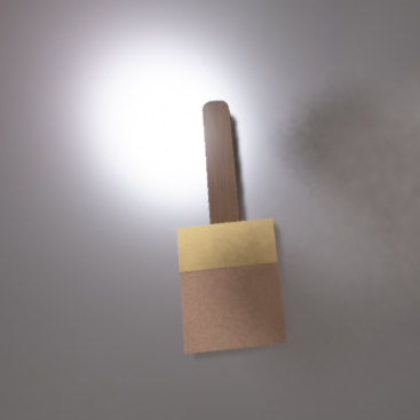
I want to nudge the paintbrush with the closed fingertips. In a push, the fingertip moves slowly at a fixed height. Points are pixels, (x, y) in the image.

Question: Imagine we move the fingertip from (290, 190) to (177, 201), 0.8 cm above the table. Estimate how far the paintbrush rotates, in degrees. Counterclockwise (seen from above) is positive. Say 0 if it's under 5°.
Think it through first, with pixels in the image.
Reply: In the image, it goes mostly left.
The center of mass is at (227, 240).
The push's line passes above the center of mass.
Pushing left, above the center of mass, turns it counterclockwise.
Answer: 33
